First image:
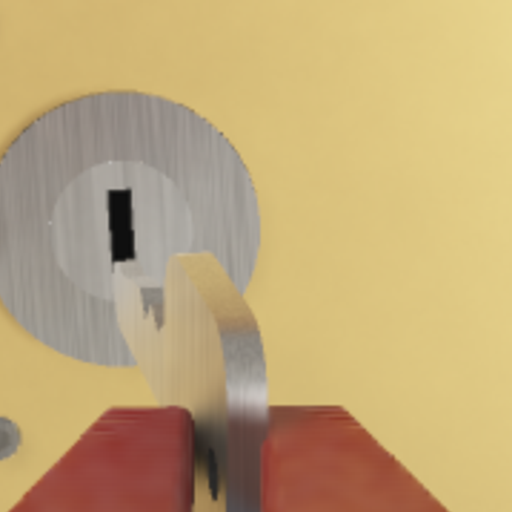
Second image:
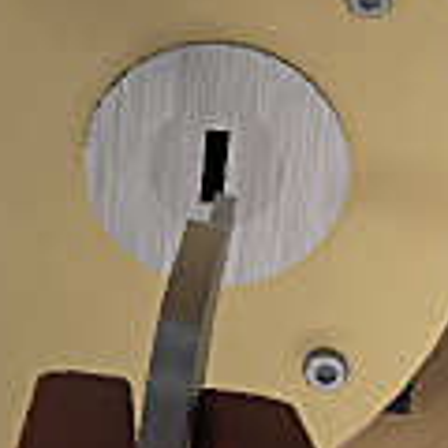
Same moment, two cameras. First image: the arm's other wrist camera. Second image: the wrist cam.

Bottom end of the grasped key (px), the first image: (123, 274)
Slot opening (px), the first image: (121, 231)
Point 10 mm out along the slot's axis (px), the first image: (124, 253)
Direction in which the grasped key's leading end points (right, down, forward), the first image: [-0.19, -0.30, 0.93]
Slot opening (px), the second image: (214, 167)
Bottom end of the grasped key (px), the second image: (223, 222)
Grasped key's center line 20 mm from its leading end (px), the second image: (201, 306)
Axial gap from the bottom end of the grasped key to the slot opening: 0.0143 m
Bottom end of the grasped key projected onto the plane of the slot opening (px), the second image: (218, 158)
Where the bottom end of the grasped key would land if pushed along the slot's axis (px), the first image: (119, 241)
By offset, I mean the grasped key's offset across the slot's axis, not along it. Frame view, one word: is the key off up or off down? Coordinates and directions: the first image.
down
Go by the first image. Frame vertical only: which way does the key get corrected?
Toward the top
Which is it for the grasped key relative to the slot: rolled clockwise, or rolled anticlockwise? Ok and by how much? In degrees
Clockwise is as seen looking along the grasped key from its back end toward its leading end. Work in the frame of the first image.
3 deg clockwise
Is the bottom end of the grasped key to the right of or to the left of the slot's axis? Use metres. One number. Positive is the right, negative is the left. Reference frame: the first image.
-0.0002
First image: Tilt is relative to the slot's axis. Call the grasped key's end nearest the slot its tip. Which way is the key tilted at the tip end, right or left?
Left
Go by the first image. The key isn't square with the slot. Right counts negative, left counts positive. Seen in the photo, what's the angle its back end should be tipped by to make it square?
8°
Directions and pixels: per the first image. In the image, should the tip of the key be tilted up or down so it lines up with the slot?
down
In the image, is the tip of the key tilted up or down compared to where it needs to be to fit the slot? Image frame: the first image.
up
